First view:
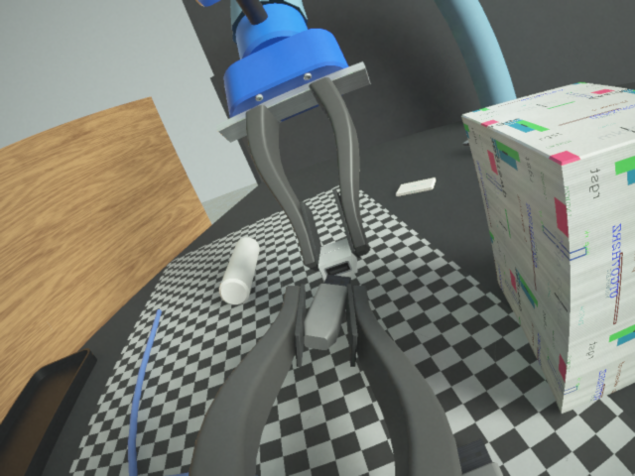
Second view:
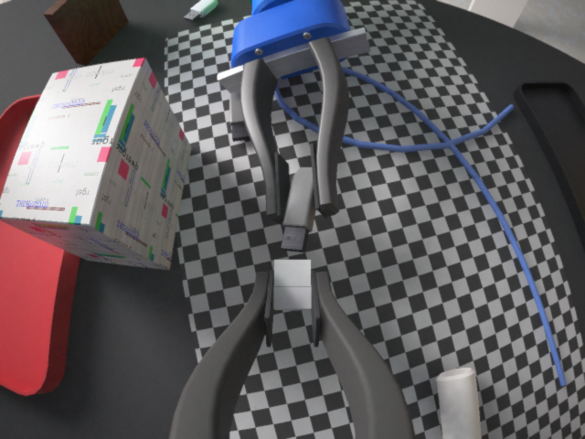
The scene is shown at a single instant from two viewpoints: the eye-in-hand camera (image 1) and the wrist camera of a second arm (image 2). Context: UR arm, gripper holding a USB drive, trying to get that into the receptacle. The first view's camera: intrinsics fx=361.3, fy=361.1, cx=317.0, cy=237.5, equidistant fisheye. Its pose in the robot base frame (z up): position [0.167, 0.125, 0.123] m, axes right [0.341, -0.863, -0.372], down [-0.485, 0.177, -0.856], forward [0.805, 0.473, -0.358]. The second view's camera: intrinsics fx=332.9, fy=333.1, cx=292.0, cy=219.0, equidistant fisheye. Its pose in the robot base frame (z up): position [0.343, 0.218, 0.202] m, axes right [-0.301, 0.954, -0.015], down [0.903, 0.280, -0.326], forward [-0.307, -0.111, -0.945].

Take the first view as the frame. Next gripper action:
Swing the USB drive's tail end 10 degrees right and 5 degrees closer to the camera, pivoting on its tip. Turn it 22 degrees counterclockwise, as seen from its tail end. Move the USB drive 0.8 mm left and 2.1 mm closer to the camera. Then push it straight in.

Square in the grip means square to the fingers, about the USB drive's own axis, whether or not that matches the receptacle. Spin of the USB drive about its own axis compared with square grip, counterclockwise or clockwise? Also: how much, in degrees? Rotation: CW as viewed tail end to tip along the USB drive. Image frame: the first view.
1 degree counterclockwise

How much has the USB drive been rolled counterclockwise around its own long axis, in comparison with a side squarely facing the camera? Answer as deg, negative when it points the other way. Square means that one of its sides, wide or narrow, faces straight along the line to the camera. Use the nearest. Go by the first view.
+16
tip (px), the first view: (339, 279)
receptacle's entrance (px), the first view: (338, 269)
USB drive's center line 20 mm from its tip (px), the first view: (330, 303)
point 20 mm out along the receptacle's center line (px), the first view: (337, 290)
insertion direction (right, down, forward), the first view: [0.07, -0.40, 0.92]
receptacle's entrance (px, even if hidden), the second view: (292, 261)
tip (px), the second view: (292, 250)
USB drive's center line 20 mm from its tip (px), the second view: (300, 214)
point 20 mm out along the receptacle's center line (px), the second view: (292, 223)
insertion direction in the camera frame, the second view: [0.00, 0.95, -0.31]
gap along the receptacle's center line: 6.2 mm
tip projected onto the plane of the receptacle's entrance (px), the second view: (292, 262)
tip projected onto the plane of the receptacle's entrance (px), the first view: (339, 273)
